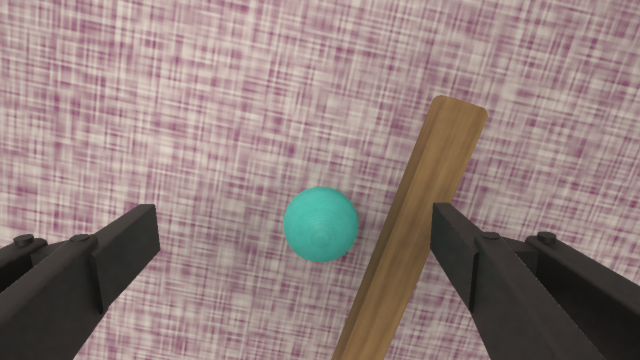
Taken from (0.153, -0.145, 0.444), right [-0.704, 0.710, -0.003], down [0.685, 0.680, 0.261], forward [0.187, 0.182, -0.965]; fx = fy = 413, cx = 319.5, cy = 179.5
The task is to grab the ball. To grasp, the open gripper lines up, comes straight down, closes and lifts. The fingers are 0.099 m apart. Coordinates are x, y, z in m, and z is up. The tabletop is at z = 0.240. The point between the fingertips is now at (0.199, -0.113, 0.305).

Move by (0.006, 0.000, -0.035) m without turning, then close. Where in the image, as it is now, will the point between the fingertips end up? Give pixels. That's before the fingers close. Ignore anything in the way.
(290, 206)

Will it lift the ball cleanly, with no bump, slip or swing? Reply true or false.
false

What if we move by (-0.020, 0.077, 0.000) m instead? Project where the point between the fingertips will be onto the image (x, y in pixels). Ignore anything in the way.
(474, 324)

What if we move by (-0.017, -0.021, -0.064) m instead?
(294, 128)
